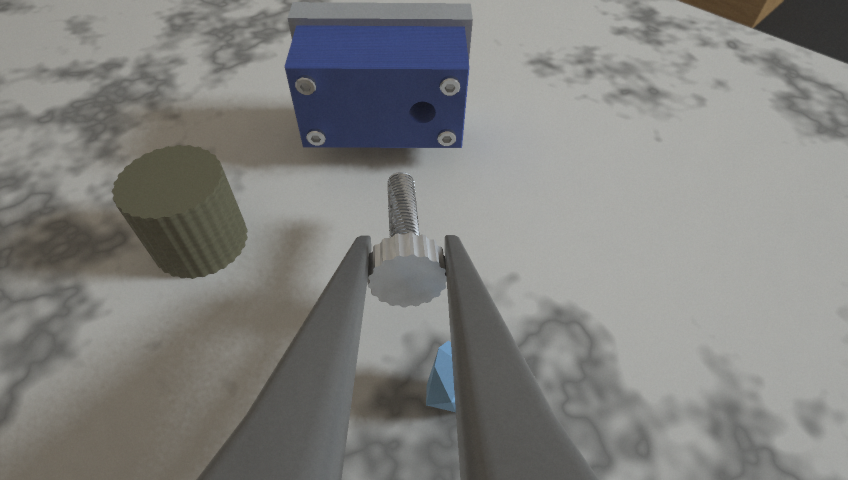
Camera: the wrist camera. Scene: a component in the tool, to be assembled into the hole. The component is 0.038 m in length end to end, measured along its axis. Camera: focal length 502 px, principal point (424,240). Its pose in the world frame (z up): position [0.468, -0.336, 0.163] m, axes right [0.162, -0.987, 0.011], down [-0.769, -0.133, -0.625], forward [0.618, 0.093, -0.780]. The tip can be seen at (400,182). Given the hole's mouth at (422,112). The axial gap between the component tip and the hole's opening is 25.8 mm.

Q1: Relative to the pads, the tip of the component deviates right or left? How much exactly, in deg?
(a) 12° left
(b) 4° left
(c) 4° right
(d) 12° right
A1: b
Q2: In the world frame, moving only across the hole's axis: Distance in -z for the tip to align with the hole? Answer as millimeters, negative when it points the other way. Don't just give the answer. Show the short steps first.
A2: Move right ≈ 6.4 mm, along [0.17, -0.99, -0.02]
Move away from the camera ≈ -5.3 mm, along [0.00, 0.02, -1.00]
z: 6.4 × -0.02 + -5.3 × -1.0 = 5.2 mm
Final answer: -5.2
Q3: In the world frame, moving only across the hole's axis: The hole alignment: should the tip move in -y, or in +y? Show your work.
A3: Move right ≈ 6.4 mm, along [0.17, -0.99, -0.02]
Move away from the camera ≈ -5.3 mm, along [0.00, 0.02, -1.00]
y: 6.4 × -0.99 + -5.3 × 0.02 = -6.4 mm
Final answer: -y
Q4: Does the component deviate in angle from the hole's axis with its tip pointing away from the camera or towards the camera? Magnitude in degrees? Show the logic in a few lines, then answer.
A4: If it were straight, the component would be seen about 45° from end-on
It's seen about 38° from end-on
Its back end leans 45 - 38 = 7° towards the camera, so its tip points away from the camera
Final answer: 7° away
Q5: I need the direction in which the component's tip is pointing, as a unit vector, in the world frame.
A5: [0.97, 0.24, -0.11]
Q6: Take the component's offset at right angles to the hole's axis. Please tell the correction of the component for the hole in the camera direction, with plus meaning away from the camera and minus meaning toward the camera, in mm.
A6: -5.3 mm
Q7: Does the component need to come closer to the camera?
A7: Yes.
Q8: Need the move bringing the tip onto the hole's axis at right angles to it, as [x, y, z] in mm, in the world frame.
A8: [1.1, -6.4, 5.2]
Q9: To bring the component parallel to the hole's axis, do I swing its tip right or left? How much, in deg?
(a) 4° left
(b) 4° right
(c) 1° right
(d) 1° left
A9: b
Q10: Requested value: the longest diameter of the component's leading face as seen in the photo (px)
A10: 26
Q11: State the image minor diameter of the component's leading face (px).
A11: 21
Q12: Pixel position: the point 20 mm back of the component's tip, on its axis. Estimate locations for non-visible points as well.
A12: (404,229)
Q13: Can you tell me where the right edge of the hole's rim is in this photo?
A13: (435,112)
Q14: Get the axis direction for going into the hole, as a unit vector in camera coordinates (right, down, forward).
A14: [-0.01, -0.78, 0.63]
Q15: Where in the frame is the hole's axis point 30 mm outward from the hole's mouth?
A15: (423,179)
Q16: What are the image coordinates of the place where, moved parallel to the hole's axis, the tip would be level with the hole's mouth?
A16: (402,125)
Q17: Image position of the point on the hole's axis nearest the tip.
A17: (423,169)
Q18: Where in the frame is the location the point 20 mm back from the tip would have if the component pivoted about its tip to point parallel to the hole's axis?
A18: (399,235)
